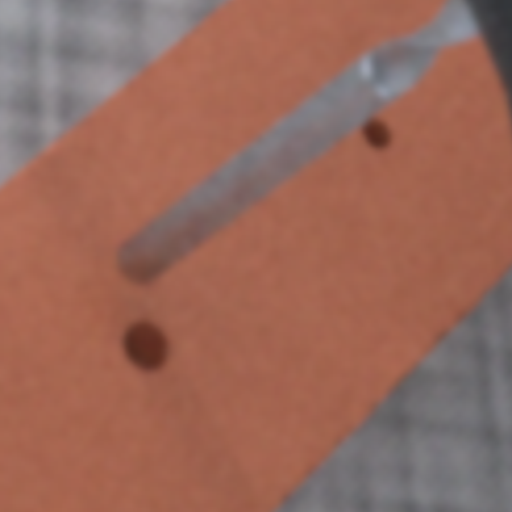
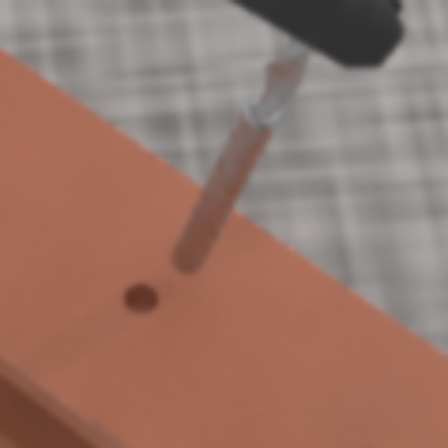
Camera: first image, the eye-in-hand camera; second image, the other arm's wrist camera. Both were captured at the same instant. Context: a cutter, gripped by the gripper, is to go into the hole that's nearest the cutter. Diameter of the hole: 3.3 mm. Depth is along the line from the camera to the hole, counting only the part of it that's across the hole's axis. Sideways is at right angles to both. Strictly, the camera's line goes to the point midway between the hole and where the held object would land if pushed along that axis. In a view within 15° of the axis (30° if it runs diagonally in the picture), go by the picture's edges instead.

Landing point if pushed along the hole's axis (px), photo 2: (184, 277)
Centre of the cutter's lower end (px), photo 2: (186, 260)

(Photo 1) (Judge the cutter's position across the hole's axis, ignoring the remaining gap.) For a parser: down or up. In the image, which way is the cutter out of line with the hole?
up

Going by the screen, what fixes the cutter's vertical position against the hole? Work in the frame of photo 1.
Bring it lower
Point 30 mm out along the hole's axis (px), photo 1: (381, 179)
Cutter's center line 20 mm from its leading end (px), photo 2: (244, 147)
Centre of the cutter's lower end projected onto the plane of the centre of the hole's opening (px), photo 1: (115, 279)
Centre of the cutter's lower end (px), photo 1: (133, 265)
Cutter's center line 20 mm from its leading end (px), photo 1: (324, 119)
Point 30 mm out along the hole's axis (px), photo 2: (163, 73)

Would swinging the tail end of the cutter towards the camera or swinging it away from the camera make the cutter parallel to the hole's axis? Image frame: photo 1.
Towards

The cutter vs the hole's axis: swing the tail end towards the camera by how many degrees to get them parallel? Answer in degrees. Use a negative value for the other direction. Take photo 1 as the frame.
12
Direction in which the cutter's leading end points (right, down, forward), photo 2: [-0.11, 0.26, 0.96]
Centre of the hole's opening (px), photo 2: (141, 298)
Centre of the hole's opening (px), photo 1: (146, 345)

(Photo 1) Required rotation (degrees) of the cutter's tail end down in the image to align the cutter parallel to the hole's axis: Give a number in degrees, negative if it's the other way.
0

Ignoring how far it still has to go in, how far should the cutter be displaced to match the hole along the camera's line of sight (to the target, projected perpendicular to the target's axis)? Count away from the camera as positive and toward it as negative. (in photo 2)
-2.8 mm

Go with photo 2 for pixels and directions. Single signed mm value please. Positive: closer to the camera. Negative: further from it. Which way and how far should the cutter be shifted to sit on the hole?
2.8
